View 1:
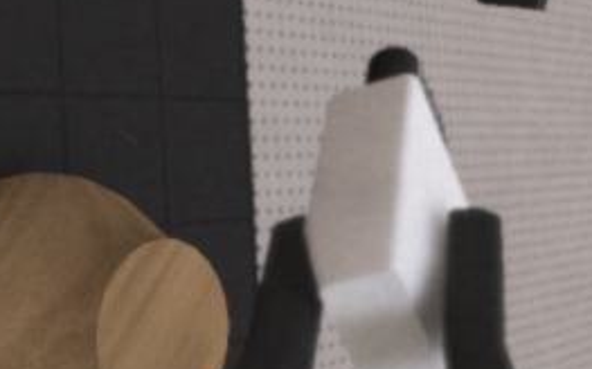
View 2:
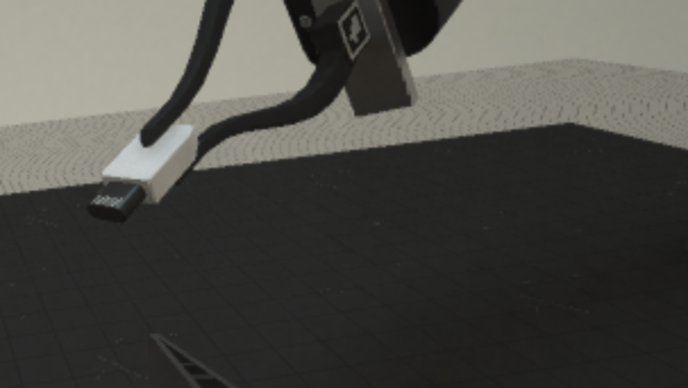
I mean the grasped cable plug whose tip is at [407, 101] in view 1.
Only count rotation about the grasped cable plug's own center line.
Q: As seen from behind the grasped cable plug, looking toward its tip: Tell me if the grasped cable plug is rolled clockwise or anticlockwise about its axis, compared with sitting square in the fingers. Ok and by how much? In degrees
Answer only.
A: anticlockwise, 15 degrees

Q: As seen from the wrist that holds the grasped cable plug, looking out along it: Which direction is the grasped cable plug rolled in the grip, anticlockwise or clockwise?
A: anticlockwise

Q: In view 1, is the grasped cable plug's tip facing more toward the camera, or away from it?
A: away

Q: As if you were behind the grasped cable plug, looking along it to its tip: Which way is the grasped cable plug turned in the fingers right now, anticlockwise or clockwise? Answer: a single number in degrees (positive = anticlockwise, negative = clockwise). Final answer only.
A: 15

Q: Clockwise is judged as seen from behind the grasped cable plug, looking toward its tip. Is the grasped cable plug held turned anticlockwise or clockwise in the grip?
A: anticlockwise
